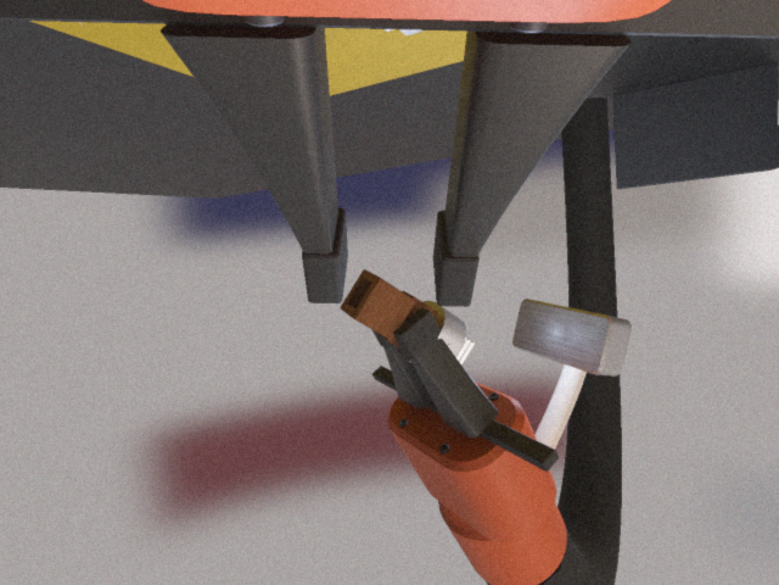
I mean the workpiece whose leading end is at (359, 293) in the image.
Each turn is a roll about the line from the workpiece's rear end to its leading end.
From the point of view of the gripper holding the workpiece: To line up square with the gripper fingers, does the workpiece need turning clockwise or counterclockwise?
clockwise
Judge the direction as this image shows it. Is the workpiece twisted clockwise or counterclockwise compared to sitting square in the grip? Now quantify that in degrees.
clockwise, 9°
